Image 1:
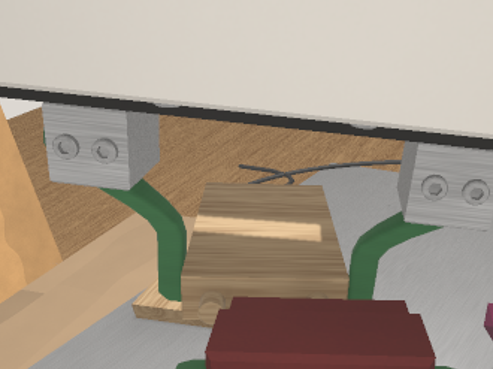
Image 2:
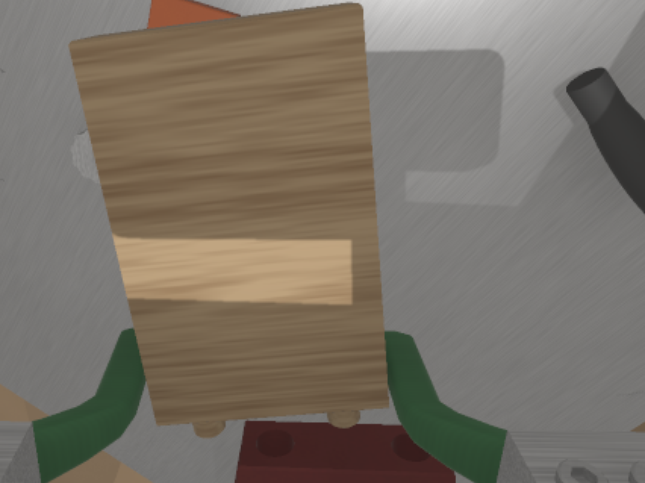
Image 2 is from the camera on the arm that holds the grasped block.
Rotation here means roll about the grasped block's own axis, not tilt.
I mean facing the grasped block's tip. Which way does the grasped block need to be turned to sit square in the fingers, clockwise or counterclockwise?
clockwise

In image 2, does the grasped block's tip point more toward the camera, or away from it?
away
